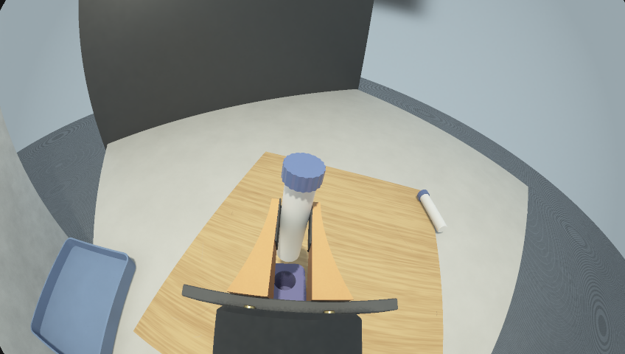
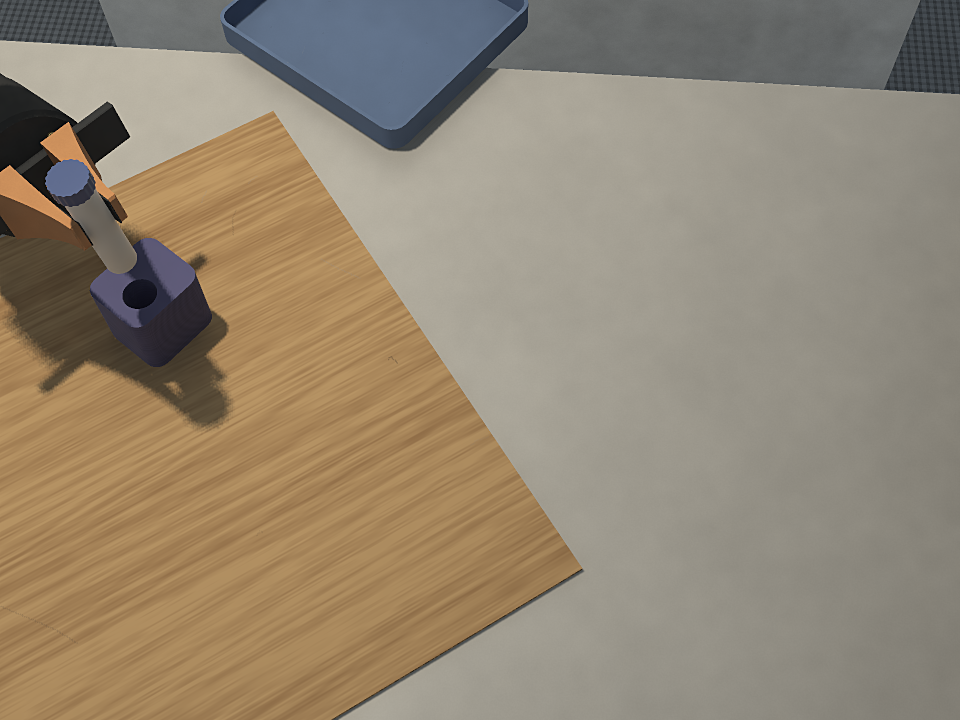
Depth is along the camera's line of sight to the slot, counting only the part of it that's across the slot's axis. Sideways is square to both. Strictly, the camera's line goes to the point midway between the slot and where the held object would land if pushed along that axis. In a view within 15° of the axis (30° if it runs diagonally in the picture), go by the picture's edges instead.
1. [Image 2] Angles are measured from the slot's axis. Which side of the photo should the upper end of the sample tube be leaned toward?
The right.
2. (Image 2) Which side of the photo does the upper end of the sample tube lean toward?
The left.
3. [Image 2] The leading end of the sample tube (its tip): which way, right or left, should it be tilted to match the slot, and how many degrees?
Left, 4.2°
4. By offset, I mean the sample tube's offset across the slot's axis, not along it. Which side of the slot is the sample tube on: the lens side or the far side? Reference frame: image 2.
the lens side
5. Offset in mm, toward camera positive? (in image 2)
4 mm
